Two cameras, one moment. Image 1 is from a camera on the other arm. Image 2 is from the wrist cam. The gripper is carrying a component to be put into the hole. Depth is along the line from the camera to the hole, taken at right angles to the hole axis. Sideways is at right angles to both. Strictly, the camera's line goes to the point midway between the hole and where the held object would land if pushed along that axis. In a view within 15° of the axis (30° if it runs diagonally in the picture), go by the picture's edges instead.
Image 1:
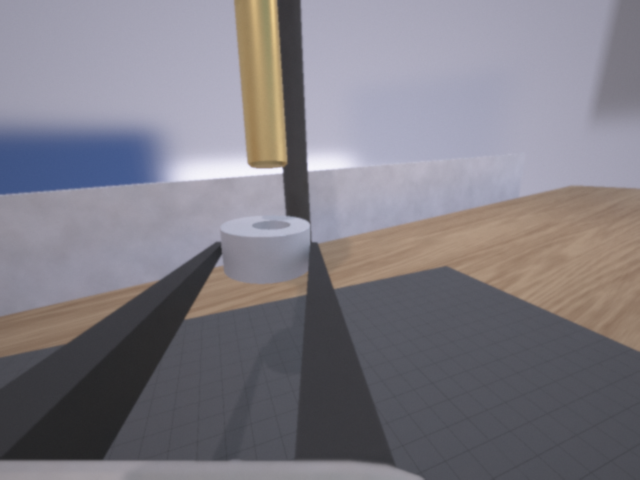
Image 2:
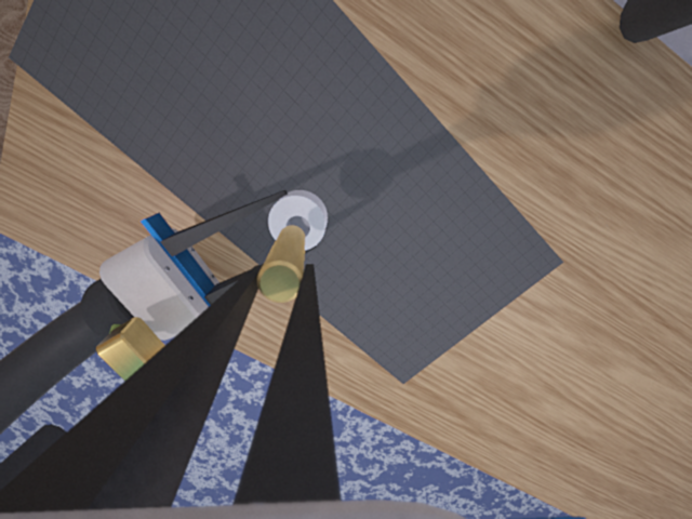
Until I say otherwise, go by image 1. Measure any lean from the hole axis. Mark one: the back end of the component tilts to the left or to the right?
left
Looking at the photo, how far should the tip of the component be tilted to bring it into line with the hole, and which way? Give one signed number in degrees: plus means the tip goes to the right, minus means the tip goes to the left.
-2°
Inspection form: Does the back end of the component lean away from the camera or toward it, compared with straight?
The back end leans 10° away from the camera.
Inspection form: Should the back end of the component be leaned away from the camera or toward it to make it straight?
The back end should be leaned 10° toward the camera.
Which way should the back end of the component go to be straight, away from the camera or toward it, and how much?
Toward the camera, 10 degrees.
